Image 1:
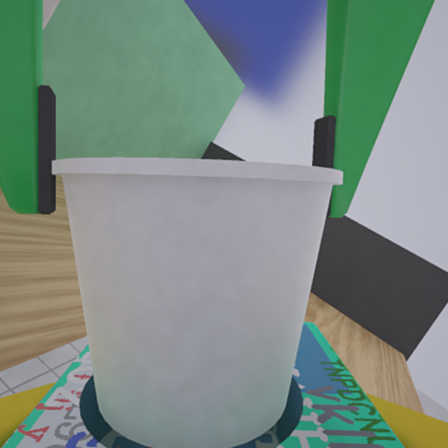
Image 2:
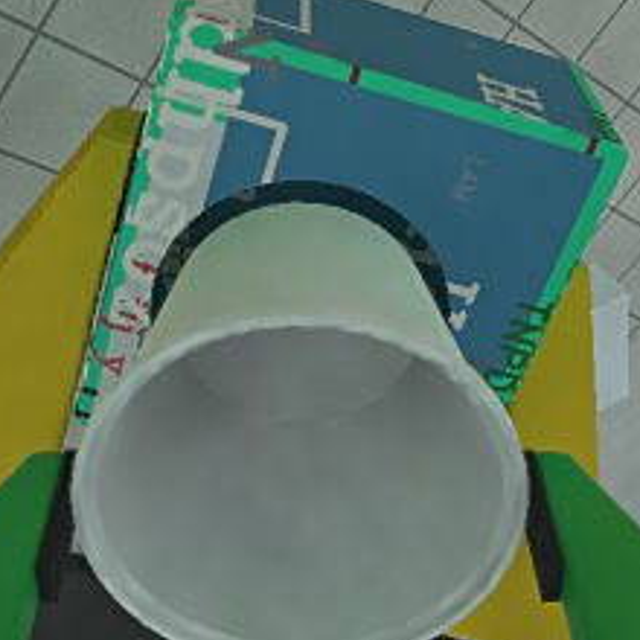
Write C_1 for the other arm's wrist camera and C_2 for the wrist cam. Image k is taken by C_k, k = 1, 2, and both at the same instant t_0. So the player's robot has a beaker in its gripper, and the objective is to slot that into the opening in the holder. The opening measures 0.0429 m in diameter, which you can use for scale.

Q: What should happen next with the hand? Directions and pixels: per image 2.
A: It's lined up and straight, so guide it straight in.
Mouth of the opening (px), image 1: (193, 385)
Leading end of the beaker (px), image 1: (193, 384)
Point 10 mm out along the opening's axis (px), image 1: (195, 336)
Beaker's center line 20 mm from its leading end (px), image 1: (196, 286)
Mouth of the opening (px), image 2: (299, 319)
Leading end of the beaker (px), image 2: (299, 320)
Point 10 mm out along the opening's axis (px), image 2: (299, 356)
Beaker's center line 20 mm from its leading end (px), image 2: (299, 398)
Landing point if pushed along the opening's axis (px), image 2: (299, 319)
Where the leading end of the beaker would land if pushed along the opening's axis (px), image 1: (193, 385)
